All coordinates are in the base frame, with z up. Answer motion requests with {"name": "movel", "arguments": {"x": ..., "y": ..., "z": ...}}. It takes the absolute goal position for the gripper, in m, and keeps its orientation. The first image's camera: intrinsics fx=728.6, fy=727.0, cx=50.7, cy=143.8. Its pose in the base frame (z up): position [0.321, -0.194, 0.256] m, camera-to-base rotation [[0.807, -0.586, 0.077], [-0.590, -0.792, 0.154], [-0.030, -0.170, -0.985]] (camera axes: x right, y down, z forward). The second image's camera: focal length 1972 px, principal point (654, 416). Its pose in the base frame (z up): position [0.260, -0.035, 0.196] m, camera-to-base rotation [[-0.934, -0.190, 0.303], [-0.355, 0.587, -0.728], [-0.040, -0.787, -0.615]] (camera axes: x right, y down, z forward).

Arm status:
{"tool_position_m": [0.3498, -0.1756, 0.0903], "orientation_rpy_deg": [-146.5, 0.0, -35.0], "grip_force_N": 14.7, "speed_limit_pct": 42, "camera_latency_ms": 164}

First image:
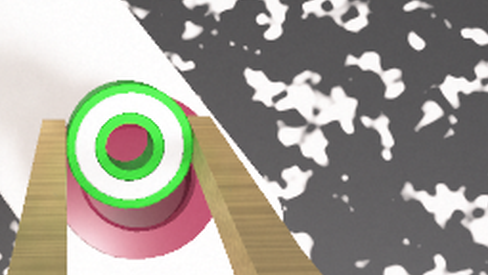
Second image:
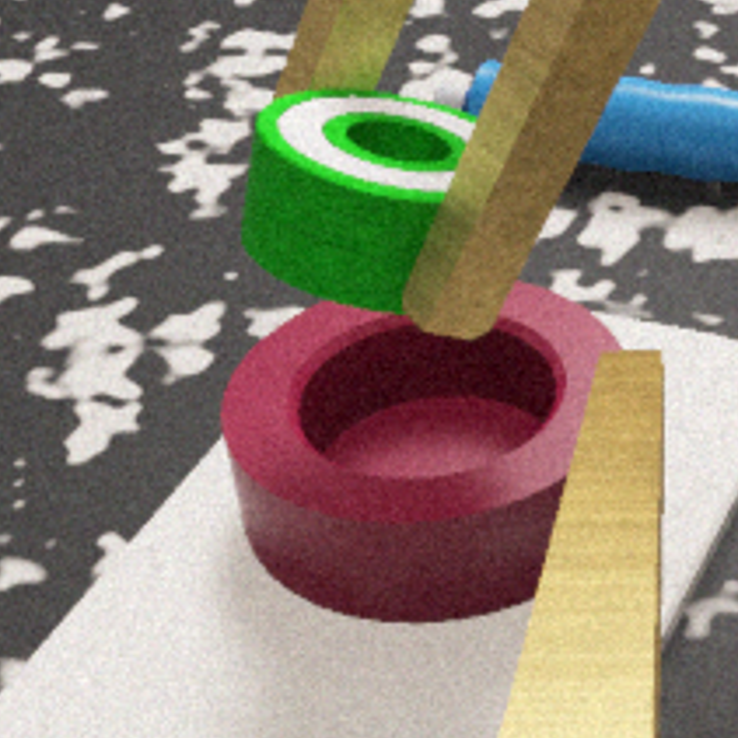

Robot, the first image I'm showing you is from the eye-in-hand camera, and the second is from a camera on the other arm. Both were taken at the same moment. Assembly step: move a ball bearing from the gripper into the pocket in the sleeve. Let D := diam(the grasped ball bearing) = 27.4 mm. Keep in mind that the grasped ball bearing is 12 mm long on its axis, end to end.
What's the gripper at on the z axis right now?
0.0903
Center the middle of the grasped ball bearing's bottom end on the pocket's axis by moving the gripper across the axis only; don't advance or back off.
{"name": "movel", "arguments": {"x": 0.3506, "y": -0.1823, "z": 0.0903}}
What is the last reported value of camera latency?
164 ms
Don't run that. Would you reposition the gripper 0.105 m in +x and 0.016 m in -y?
{"name": "movel", "arguments": {"x": 0.4548, "y": -0.1916, "z": 0.0903}}
